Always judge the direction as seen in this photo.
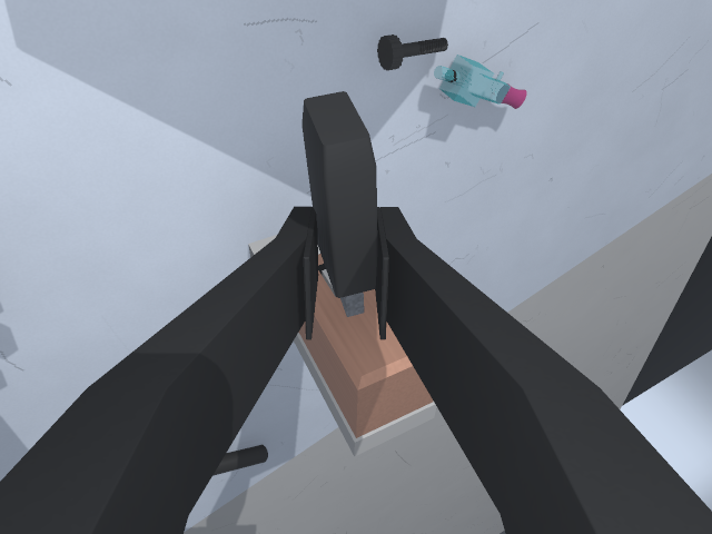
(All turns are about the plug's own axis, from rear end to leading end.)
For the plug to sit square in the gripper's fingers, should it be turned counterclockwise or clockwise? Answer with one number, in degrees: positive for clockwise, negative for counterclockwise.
16
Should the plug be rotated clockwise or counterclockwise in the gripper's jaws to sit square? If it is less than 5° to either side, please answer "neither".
clockwise
